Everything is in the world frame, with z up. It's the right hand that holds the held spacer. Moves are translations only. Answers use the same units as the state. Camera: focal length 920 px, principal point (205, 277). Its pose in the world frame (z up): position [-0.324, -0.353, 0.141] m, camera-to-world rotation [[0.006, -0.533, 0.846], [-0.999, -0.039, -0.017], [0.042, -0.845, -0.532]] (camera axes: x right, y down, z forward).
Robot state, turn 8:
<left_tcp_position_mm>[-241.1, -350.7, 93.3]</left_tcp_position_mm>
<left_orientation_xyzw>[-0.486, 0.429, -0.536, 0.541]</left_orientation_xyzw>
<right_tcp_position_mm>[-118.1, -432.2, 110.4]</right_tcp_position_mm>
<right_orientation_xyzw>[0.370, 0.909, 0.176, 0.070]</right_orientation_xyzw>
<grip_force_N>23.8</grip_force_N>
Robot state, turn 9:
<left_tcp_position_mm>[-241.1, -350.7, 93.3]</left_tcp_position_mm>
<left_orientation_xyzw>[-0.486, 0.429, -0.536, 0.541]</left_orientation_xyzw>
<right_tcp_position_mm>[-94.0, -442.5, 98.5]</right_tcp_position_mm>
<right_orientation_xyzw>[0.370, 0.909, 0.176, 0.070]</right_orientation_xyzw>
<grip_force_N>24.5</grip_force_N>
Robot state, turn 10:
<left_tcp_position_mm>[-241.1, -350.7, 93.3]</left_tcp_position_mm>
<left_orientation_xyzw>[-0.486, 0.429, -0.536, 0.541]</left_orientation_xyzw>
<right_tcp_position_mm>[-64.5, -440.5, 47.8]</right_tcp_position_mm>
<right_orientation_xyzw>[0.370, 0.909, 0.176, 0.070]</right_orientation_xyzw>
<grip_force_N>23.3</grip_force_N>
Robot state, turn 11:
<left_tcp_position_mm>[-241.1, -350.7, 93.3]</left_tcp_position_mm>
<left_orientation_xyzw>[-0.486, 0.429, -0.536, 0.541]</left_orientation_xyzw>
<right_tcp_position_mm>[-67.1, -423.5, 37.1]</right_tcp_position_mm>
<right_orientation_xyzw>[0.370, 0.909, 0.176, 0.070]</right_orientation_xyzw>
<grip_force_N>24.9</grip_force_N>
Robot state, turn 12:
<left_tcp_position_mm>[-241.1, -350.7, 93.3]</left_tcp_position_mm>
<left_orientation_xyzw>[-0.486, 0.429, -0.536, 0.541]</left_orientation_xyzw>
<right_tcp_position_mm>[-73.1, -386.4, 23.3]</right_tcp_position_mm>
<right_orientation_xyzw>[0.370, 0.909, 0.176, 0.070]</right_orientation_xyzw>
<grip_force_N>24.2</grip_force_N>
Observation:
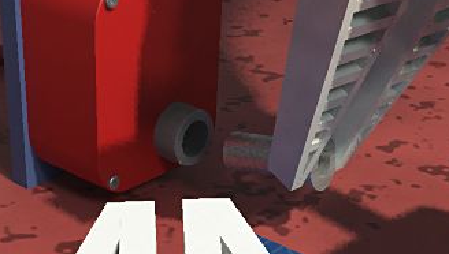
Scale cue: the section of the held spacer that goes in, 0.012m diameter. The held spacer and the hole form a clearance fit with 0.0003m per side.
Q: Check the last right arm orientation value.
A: [0.370, 0.909, 0.176, 0.070]

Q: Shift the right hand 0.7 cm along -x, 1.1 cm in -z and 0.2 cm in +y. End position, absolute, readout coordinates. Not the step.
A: [-80.1, -384.4, 12.3]

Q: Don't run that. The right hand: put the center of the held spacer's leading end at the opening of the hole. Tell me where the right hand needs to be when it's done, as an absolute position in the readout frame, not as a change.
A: [-62.5, -374.3, 22.2]
